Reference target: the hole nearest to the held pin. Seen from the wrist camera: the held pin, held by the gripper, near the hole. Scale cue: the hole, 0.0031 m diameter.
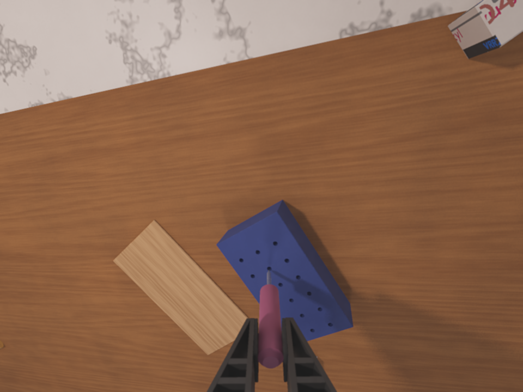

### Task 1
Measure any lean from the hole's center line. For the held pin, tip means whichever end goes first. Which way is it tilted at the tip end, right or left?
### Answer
left

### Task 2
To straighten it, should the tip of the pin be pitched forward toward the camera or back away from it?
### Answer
The tip should be pitched forward toward the camera.
